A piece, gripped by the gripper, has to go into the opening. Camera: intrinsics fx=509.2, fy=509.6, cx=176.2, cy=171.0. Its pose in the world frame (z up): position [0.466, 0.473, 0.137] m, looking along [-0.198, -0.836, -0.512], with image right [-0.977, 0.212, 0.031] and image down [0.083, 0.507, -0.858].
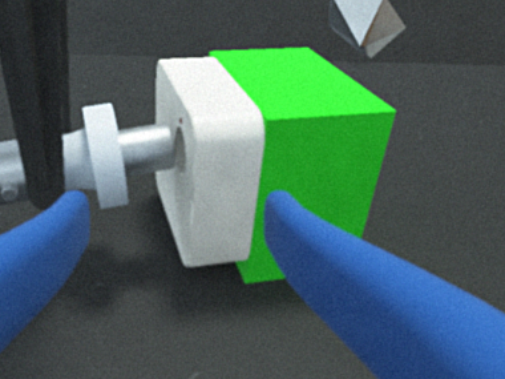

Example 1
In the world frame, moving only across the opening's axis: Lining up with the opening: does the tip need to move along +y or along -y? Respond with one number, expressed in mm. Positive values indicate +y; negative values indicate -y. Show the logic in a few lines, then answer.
Move toward the bottom of the picture ≈ 1.9 mm, along [0.00, 0.48, -0.88]
Move to the far side ≈ -3.8 mm, along [0.00, -0.88, -0.48]
y: 1.9 × 0.48 + -3.8 × -0.88 = 4.3 mm
So: 4.3
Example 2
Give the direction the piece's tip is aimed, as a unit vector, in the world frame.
[-0.99, 0.00, 0.10]
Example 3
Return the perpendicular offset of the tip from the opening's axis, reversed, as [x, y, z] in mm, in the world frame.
[0.0, 4.3, 0.1]
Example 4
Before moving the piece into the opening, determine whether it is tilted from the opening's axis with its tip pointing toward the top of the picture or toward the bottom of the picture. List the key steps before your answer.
Tip at (170, 145)
50 mm back along its center line: (30, 168)
If it were straight, that would be at (28, 156)
The difference has a component of 12.9 px toward the bottom of the picture
At about 2.88 px/mm, that's 12.9 / 2.88 = 4.5 mm
Its rear end leans asin(4.5 / 50) = 5° that way, so its tip points toward the top of the picture
So: Up
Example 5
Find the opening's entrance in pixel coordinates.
(180, 150)
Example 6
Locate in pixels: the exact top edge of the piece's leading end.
(166, 123)
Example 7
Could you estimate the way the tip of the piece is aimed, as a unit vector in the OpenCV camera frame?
[0.97, -0.17, 0.15]
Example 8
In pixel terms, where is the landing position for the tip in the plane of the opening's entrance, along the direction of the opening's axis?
(177, 145)
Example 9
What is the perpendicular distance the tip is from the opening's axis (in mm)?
4.3
